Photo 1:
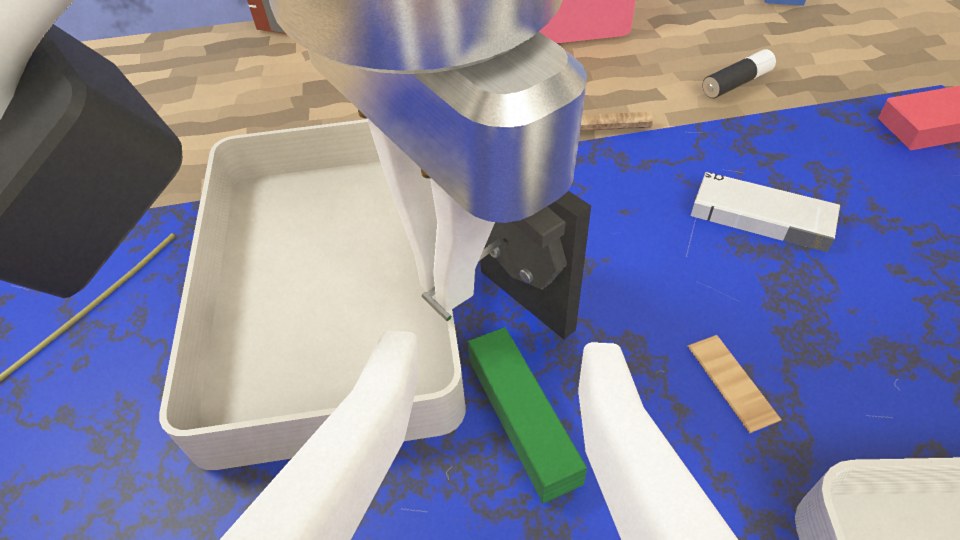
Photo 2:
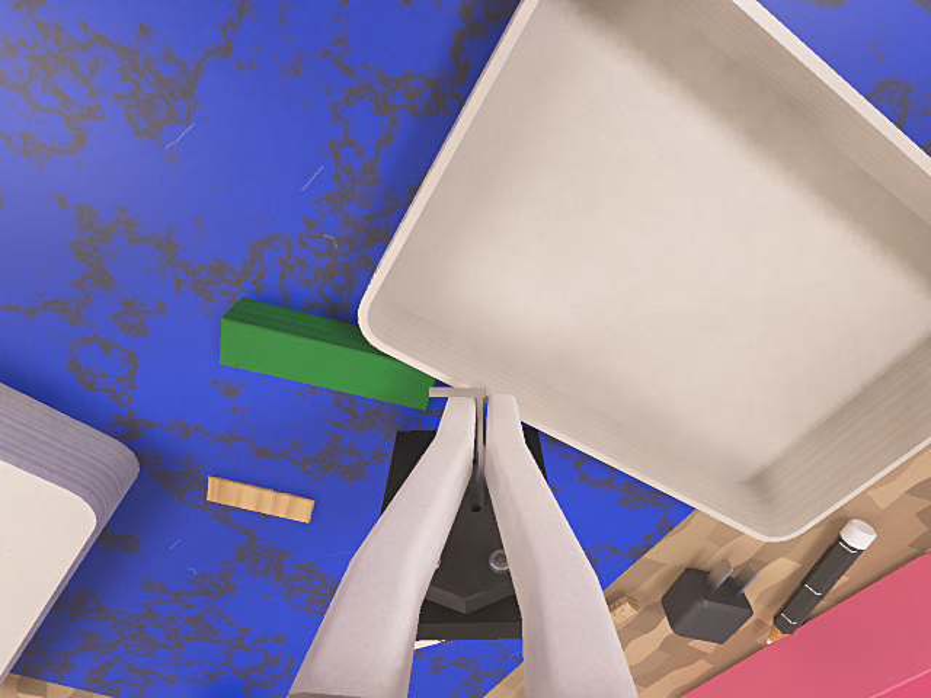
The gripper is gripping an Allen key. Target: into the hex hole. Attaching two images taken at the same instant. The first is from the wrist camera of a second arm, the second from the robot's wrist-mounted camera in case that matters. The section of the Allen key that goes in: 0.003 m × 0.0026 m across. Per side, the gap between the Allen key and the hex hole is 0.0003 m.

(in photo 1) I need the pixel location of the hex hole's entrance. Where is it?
(506, 241)

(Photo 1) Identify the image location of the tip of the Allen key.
(500, 241)

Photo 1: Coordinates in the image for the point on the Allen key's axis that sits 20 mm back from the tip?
(464, 268)

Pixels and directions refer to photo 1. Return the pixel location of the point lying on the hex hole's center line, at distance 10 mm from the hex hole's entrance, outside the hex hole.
(488, 253)

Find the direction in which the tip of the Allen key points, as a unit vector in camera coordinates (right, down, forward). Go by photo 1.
[0.75, -0.58, 0.33]

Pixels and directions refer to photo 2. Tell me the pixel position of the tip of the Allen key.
(481, 503)

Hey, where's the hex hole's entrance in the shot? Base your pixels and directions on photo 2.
(475, 507)

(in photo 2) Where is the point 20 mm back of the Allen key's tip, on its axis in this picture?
(481, 451)

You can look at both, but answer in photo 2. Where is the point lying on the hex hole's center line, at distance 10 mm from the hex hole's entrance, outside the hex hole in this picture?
(474, 484)

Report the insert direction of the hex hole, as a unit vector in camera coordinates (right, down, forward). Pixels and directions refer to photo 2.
[0.04, 0.87, 0.50]

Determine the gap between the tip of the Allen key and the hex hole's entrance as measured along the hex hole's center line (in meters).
0.0016

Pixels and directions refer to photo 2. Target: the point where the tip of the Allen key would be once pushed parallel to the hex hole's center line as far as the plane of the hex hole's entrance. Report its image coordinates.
(482, 507)

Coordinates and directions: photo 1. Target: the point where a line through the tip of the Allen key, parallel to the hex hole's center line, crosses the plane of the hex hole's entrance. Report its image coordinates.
(502, 239)

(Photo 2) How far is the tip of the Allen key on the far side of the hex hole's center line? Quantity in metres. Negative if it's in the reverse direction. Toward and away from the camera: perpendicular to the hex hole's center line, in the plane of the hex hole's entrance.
0.0000

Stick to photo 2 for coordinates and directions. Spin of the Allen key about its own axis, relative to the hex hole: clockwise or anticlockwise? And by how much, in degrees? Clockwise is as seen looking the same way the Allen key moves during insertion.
Hard to tell from this view: somewhere between 12° clockwise and 33° anticlockwise. A closer look or another angle would help.

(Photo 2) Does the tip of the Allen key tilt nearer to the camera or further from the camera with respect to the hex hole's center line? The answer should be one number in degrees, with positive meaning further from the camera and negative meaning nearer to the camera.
-5

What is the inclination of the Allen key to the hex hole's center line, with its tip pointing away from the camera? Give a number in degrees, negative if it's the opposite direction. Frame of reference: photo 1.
-4
